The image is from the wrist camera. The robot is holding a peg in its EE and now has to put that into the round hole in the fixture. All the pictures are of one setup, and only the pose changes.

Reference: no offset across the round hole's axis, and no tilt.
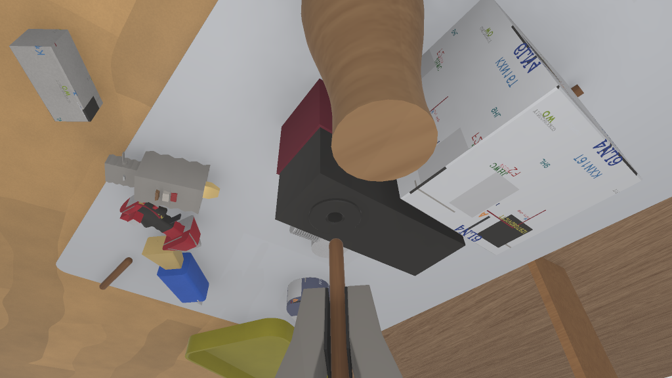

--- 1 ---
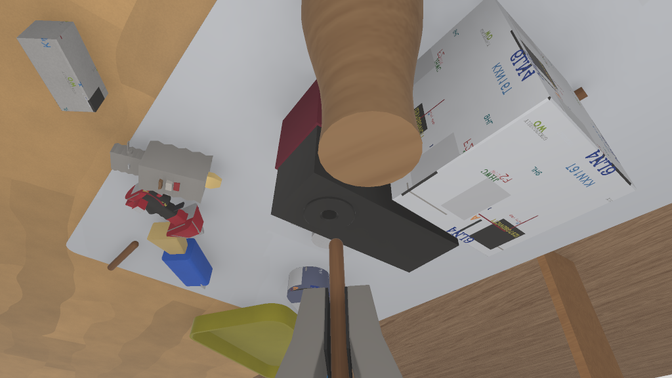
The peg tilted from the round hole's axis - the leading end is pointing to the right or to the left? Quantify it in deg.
Left, 2.4°
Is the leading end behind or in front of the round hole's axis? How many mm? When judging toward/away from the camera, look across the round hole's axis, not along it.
In front, 2.2 mm
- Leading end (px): (335, 239)

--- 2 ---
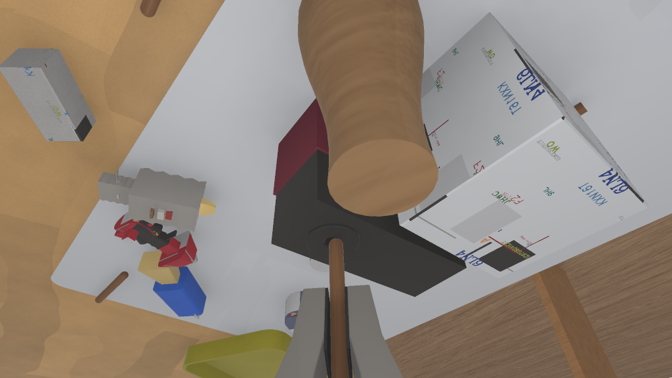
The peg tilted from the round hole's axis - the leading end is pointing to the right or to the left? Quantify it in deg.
0.0°
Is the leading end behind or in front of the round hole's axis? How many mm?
In front, 3.5 mm
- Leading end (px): (335, 239)
